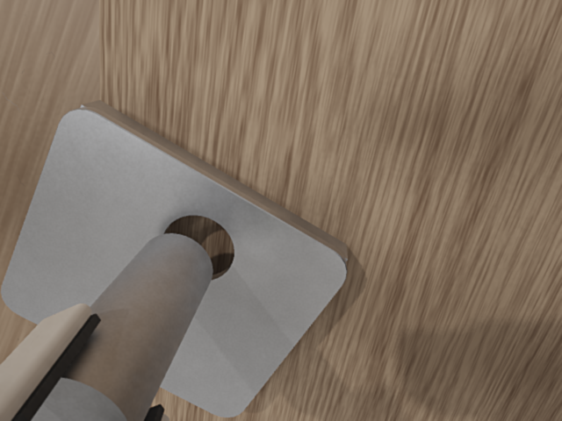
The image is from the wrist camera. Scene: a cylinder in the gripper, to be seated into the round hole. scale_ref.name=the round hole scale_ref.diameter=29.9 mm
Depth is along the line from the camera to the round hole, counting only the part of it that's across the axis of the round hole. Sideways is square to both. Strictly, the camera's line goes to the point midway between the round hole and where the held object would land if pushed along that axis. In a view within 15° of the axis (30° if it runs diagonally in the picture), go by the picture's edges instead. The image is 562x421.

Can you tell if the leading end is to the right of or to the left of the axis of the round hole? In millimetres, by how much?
left, 3.4 mm
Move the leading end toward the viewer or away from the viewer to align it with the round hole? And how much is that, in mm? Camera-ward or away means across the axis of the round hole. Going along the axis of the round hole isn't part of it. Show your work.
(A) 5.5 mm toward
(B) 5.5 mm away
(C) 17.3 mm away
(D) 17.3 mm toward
Leading end at (176, 267), round hole at (197, 249)
Gap along the axis ≈ 10.1 mm
Pushed straight in, it lands at (184, 254)
Its miss has a component of 11.6 px away from the viewer
Scale that way ≈ 2.11 px/mm
Offset = 11.6 / 2.11 = 5.5 mm
Answer: A
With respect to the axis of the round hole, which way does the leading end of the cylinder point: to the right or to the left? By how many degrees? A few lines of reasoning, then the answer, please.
Leading end at (176, 267)
50 mm back along its center line: (114, 359)
If it were straight, that would be at (114, 359)
The difference has a component of 0.0 px to the left
At about 3.72 px/mm, that's 0.0 / 3.72 = 0.0 mm
Its rear end leans asin(0.0 / 50) = 0° that way
Answer: 0°
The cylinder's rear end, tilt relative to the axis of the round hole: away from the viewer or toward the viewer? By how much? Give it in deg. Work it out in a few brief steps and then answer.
Leading end at (176, 267)
50 mm back along its center line: (114, 359)
If it were straight, that would be at (114, 359)
The difference has a component of 0.0 px toward the viewer
At about 2.7 px/mm, that's 0.0 / 2.7 = 0.0 mm
Its rear end leans asin(0.0 / 50) = 0° that way
Answer: 0°
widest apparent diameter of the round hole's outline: 75 px
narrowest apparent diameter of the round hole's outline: 63 px
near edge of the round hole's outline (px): (215, 221)
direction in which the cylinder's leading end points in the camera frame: [0.10, -0.38, 0.92]
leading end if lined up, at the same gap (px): (190, 261)
